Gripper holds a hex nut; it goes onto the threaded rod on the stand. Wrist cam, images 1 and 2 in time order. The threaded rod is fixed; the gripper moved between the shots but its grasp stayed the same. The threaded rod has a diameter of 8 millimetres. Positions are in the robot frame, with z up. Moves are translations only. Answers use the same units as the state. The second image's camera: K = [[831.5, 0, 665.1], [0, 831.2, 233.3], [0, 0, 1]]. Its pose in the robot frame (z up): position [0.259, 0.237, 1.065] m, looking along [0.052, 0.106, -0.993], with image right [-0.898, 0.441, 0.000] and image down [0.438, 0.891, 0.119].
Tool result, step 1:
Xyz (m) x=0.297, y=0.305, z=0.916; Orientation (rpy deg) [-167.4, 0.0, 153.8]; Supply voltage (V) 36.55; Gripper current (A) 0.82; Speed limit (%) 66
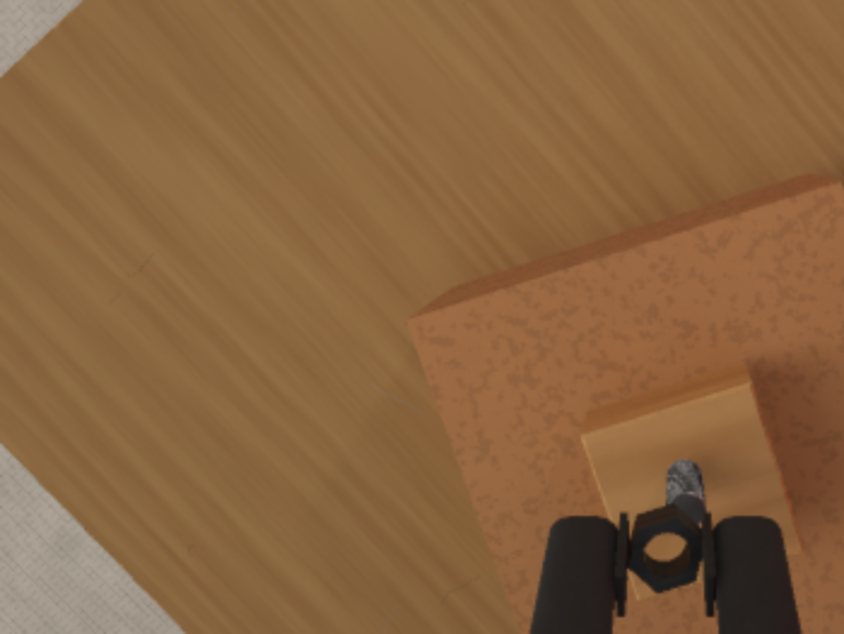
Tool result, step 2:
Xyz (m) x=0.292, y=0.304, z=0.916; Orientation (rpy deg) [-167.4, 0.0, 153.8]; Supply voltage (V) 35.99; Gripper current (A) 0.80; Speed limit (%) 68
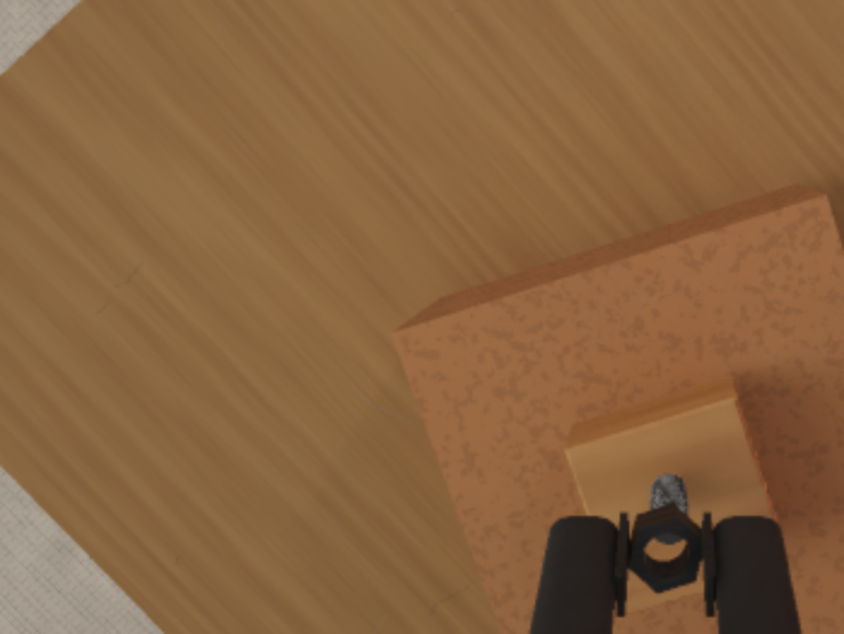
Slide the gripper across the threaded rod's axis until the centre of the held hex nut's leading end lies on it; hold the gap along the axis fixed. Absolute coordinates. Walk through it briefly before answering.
Now at x=0.292, y=0.304, z=0.916
Move by x=-0.001, y=0.000, z=0.000
x: 0.292 - 0.001 = 0.291
y: 0.304 + 0.000 = 0.304
z: 0.916 + 0.000 = 0.916
Final answer: x=0.291, y=0.304, z=0.916
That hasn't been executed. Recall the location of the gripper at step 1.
x=0.297, y=0.305, z=0.916
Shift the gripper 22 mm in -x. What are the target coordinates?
x=0.270, y=0.304, z=0.916
